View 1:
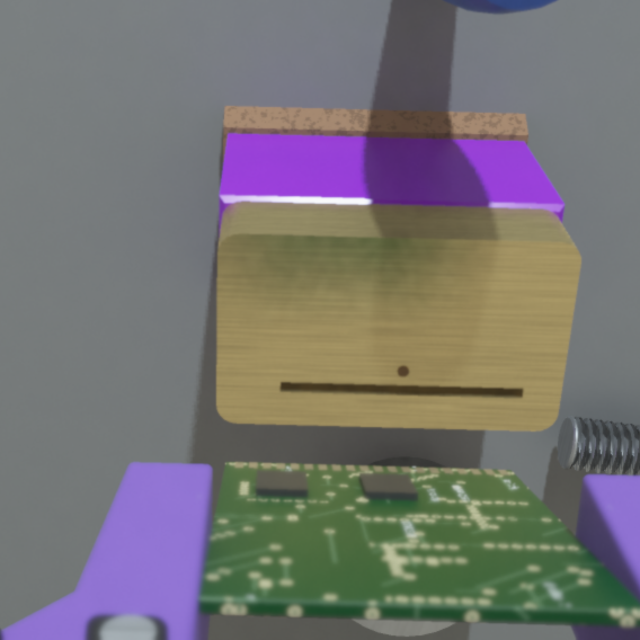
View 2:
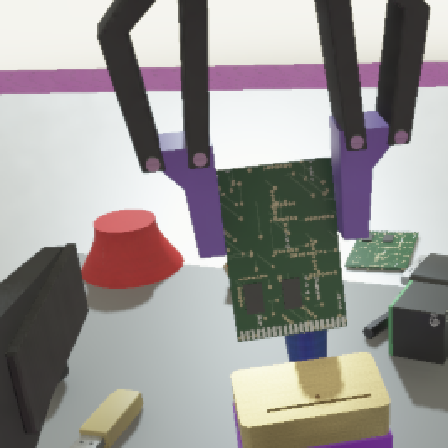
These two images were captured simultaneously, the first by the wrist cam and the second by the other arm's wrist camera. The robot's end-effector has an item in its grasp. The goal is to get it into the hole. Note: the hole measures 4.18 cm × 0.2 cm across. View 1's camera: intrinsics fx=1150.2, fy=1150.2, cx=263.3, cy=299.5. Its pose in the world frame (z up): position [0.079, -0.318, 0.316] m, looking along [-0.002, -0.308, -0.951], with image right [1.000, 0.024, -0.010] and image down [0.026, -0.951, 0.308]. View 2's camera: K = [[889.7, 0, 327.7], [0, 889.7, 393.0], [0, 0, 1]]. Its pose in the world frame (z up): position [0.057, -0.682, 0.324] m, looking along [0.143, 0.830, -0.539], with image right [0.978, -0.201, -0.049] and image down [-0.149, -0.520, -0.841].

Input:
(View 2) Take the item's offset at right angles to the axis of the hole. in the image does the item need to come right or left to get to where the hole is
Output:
right
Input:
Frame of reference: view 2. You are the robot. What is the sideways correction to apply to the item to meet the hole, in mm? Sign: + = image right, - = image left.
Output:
+8.8 mm
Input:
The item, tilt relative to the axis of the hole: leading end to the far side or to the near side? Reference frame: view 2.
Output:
near side
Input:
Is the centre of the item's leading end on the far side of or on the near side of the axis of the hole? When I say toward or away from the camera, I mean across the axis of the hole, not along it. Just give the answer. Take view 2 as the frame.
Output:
far side
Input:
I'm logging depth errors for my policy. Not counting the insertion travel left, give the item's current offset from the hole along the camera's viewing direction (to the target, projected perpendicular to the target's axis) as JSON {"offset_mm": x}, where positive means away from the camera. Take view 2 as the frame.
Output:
{"offset_mm": 2.9}
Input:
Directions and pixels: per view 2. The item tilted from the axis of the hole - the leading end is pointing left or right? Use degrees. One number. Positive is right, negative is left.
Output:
3.6
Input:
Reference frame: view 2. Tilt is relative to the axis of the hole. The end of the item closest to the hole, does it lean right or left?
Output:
It leans right.
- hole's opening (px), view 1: (401, 390)
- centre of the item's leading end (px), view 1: (367, 470)
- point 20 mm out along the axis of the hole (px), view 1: (413, 453)
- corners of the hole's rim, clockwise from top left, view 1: (280, 381), (523, 388), (522, 398), (280, 392)
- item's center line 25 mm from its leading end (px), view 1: (384, 513)
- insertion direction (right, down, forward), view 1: [0.01, -0.42, 0.91]
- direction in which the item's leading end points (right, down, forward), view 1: [0.01, -0.06, 1.00]
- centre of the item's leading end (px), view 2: (292, 334)
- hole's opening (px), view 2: (319, 403)
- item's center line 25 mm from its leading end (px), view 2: (284, 267)
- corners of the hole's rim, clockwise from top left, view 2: (266, 409), (370, 393), (371, 396), (267, 412)
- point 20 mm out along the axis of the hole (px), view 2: (317, 362)
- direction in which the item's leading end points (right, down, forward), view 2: [0.10, 0.94, 0.32]
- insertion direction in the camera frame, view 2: [0.02, 0.77, 0.64]
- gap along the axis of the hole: 31.8 mm
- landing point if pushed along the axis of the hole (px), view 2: (296, 399)
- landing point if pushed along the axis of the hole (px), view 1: (355, 367)
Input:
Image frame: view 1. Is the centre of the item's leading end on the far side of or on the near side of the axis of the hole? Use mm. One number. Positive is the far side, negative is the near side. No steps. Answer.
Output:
-5.8
